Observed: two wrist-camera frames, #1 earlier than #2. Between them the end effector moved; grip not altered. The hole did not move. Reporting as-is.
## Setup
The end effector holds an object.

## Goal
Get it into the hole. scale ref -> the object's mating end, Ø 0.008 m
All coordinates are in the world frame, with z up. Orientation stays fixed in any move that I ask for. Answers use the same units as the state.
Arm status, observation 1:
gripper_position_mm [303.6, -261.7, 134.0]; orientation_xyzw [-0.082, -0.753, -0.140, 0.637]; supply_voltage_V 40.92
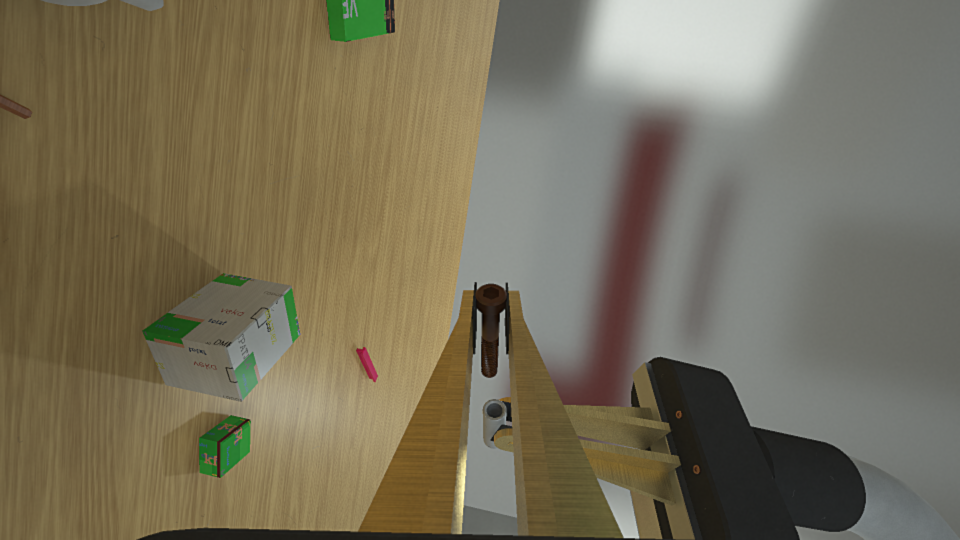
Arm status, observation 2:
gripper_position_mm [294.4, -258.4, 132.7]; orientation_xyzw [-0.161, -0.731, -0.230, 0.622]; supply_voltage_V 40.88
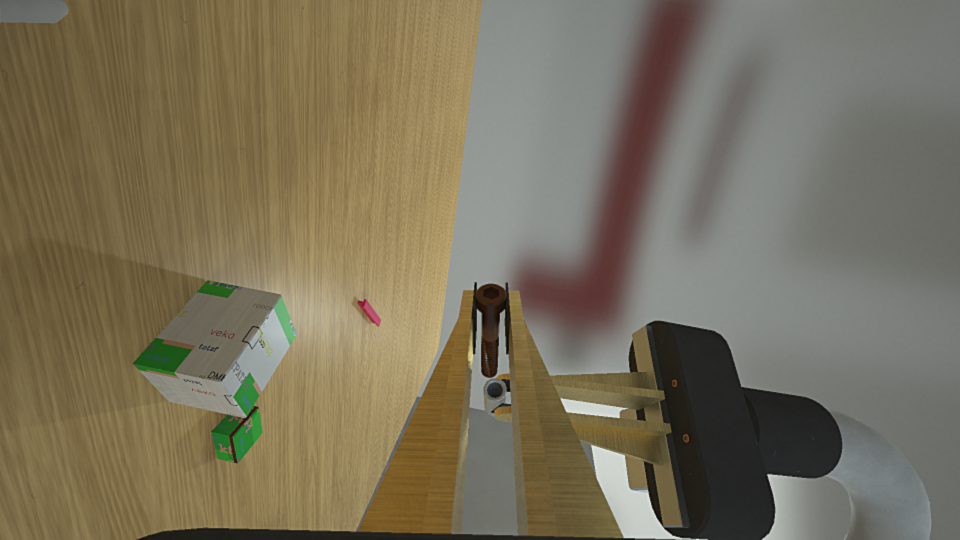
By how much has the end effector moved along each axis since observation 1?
[-9.2, 3.3, -1.3]

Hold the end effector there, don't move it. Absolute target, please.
[294.4, -258.4, 132.7]
